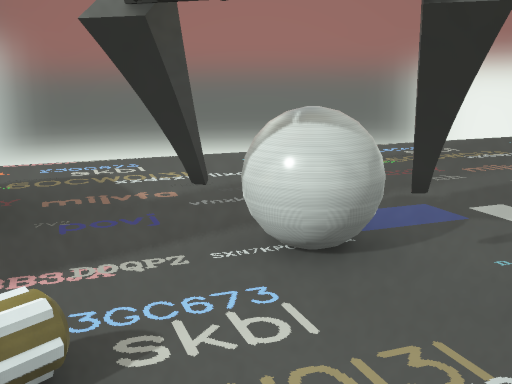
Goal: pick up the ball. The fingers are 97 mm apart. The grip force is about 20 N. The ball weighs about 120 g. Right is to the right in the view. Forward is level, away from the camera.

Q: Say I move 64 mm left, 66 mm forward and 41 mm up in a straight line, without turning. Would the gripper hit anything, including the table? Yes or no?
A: Yes
